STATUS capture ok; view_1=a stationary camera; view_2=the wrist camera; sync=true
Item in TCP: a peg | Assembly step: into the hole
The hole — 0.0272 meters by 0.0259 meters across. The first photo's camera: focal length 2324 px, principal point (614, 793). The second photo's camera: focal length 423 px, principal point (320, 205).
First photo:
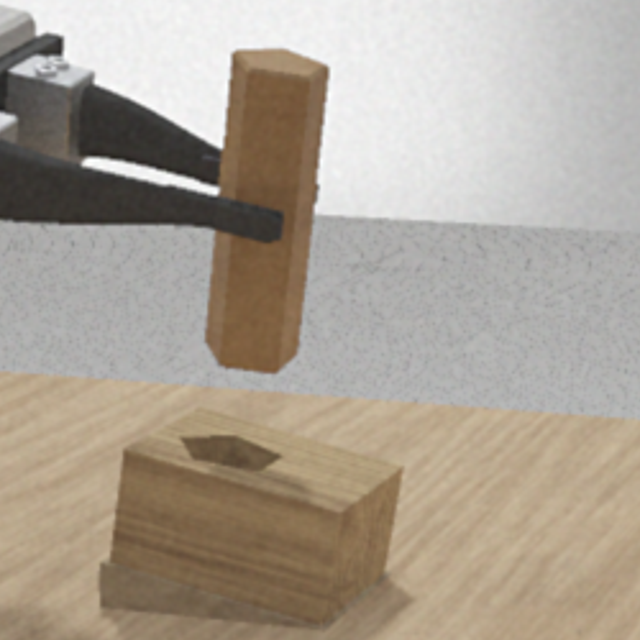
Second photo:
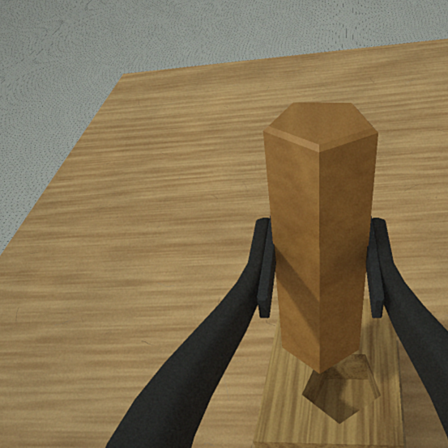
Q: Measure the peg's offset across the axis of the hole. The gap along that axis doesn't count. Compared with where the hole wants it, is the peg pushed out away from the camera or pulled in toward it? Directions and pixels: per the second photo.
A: Pushed out
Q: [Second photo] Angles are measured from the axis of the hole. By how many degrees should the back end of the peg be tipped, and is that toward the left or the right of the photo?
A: 7.0°, toward the left.
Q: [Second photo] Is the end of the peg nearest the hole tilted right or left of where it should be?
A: left
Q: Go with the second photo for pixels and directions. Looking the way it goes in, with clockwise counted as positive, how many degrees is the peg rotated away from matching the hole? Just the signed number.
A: -2.9
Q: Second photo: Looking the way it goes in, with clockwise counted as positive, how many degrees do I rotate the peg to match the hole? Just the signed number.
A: +2.9
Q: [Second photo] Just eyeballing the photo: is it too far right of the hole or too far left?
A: It's too far left.
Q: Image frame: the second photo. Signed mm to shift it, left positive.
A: -4.1 mm
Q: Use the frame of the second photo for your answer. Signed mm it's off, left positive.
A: 4.1 mm
